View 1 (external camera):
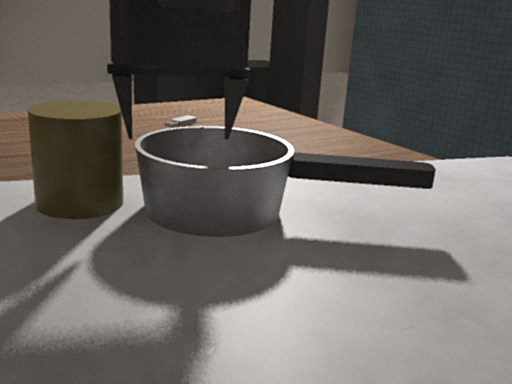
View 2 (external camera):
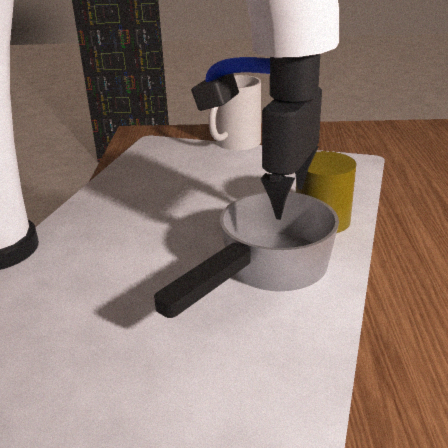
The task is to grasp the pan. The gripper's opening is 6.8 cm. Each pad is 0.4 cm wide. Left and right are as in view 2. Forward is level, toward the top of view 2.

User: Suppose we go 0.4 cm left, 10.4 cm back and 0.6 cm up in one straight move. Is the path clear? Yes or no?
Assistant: Yes
